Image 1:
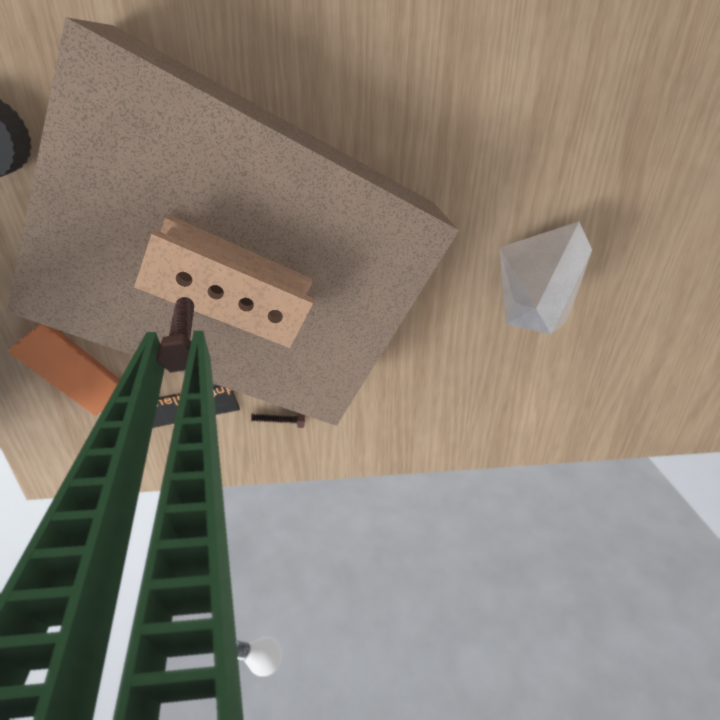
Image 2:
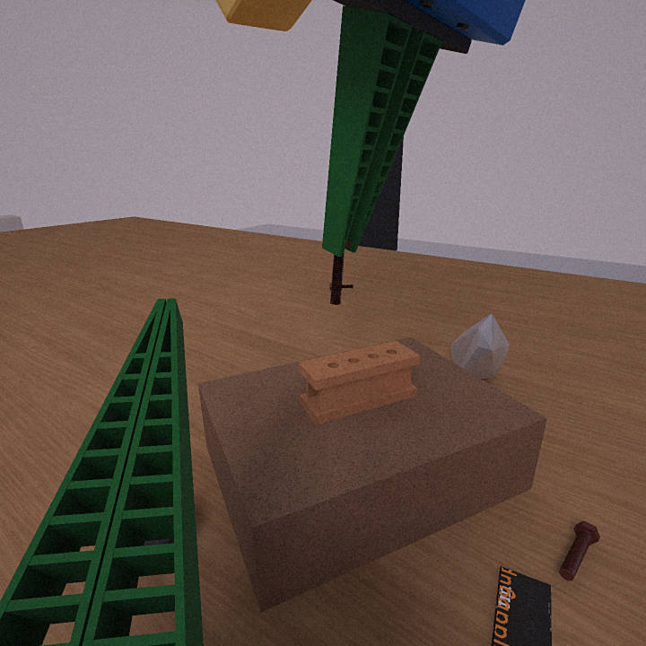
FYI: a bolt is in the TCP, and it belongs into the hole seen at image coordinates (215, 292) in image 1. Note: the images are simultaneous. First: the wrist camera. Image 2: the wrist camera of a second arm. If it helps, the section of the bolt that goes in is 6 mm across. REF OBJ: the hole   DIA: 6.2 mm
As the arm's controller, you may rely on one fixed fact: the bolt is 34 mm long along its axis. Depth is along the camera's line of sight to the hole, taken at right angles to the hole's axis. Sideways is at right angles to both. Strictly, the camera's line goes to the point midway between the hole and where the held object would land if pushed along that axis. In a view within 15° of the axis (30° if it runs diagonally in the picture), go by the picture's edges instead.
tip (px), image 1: (185, 304)
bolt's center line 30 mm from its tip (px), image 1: (177, 350)
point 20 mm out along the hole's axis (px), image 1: (207, 314)
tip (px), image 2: (335, 303)
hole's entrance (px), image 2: (353, 360)
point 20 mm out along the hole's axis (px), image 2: (354, 327)
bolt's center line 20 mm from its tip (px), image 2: (338, 266)
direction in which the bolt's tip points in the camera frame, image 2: [-0.06, 0.96, 0.27]
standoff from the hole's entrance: 32 mm
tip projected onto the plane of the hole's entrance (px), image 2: (335, 358)
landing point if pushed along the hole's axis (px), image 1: (201, 268)
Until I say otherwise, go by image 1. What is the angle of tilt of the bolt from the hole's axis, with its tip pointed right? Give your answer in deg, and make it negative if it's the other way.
-6
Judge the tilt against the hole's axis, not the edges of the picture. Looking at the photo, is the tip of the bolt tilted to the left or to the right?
To the left.
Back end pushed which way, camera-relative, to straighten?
Away from the camera.
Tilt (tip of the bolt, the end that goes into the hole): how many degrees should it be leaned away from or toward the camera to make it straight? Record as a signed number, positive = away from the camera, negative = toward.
-4°
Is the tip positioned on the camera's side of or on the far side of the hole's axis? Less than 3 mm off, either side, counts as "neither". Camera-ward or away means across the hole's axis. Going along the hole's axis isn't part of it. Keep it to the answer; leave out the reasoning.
camera's side
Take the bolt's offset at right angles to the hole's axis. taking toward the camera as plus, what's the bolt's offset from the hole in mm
+7 mm
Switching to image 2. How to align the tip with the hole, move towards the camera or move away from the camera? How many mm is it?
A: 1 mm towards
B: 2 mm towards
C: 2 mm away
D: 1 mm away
B
